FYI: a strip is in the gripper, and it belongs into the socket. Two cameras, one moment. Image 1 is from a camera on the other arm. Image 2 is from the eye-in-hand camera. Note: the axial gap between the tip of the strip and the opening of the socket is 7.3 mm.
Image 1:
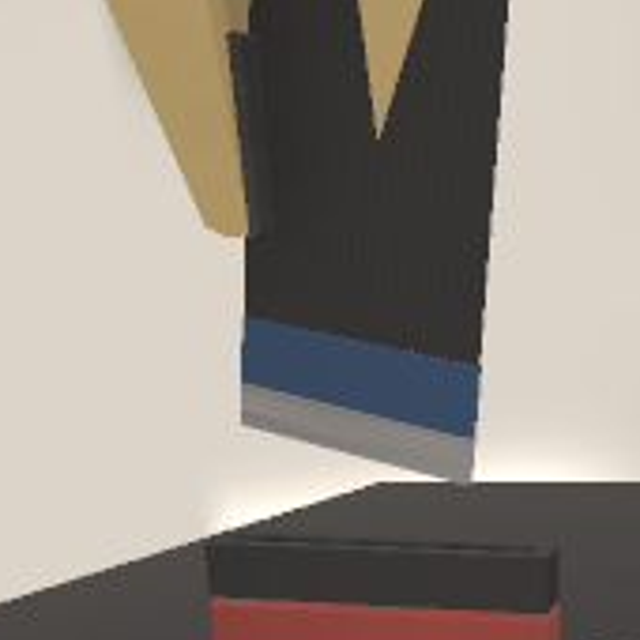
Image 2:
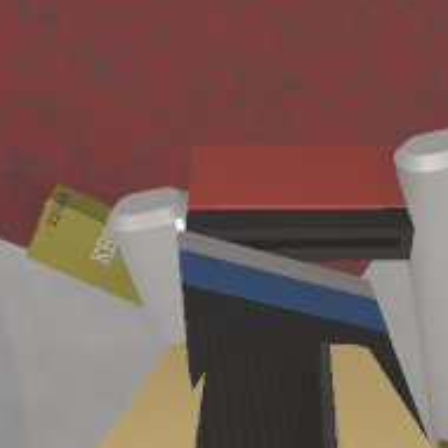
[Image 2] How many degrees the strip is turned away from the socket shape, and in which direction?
23° clockwise
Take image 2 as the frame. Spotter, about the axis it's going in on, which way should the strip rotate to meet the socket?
Counterclockwise
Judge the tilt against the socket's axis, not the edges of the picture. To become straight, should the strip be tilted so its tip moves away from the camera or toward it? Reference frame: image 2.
It should be tilted so its tip moves away from the camera.
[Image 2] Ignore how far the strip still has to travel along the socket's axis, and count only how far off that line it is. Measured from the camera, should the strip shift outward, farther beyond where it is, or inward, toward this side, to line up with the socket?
Outward
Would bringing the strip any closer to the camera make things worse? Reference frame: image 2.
Yes
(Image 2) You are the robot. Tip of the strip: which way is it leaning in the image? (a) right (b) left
b
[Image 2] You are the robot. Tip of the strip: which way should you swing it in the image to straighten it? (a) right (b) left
a
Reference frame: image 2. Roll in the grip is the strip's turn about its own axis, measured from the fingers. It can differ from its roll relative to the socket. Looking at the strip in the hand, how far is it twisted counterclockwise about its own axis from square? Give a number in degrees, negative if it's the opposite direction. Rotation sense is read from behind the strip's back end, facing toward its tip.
-23
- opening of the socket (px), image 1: [380, 542]
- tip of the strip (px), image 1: [350, 452]
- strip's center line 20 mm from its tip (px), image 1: [361, 220]
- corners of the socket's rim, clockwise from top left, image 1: [231, 538], [239, 534], [534, 546], [530, 551]
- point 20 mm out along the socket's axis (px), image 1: [369, 311]
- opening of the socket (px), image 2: [300, 245]
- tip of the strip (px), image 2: [277, 258]
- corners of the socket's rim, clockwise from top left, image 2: [199, 241], [399, 239], [397, 249], [200, 251]
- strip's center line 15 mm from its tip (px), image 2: [297, 340]
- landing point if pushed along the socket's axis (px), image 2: [275, 225]
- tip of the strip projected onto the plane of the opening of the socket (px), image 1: [354, 532]
